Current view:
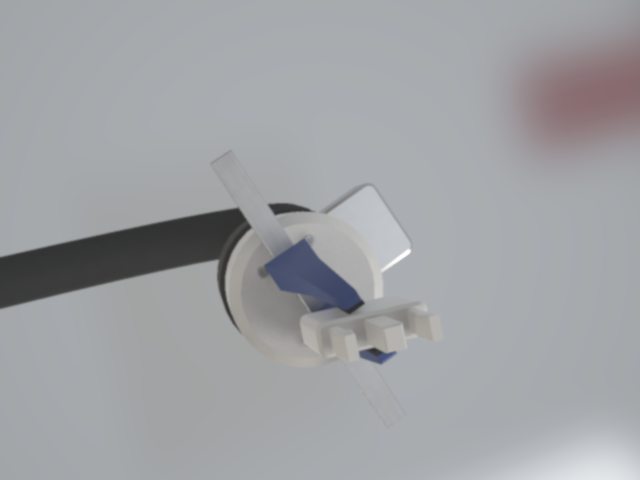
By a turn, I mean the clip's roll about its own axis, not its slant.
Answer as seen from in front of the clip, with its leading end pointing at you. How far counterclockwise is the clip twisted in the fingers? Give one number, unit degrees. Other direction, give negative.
-23
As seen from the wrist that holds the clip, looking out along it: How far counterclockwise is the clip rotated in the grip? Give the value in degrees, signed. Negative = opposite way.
23
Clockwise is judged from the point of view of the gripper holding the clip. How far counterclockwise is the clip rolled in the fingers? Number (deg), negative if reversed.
23
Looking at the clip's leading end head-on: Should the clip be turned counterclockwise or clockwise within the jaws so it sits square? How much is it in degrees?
23 degrees counterclockwise
